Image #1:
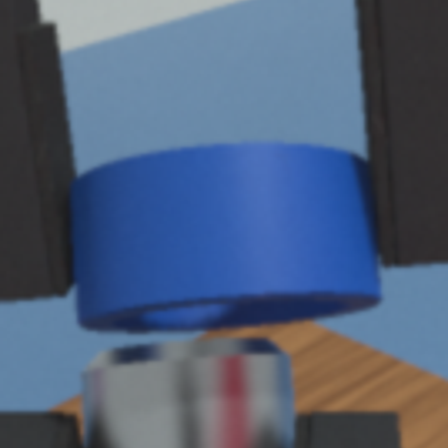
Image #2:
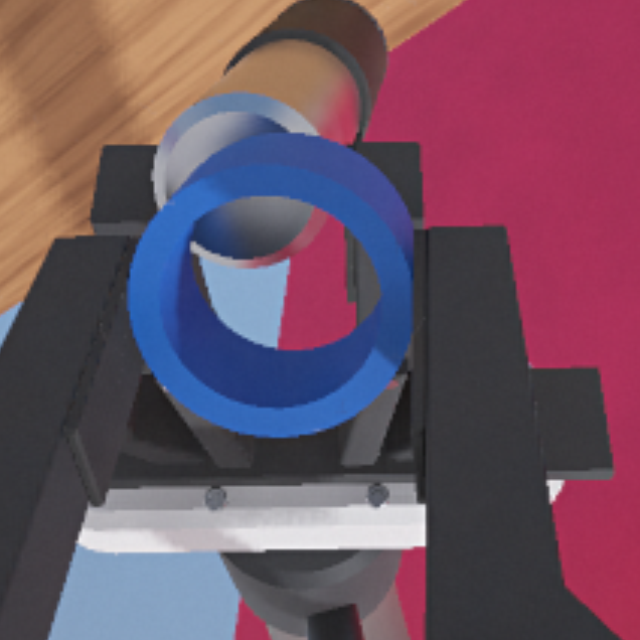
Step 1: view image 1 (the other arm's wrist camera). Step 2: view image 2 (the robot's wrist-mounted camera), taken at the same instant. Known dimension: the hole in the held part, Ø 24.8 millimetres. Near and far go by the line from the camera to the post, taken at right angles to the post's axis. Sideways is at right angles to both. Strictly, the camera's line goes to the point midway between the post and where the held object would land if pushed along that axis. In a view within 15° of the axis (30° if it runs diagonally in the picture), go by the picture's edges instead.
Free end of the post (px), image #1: (185, 347)
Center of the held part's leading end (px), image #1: (231, 316)
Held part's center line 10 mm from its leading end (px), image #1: (224, 222)
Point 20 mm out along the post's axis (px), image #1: (173, 172)
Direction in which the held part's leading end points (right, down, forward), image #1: [0.08, 0.98, -0.19]
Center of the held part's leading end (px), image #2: (289, 256)
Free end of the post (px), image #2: (239, 186)
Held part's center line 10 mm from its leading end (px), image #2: (276, 287)
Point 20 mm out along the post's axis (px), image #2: (202, 242)
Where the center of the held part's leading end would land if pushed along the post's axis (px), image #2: (292, 249)
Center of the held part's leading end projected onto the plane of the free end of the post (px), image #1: (232, 336)
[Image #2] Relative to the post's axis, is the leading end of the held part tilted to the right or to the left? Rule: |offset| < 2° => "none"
none
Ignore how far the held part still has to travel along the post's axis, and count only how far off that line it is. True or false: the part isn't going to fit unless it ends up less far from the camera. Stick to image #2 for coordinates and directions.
True
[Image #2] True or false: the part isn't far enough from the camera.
False
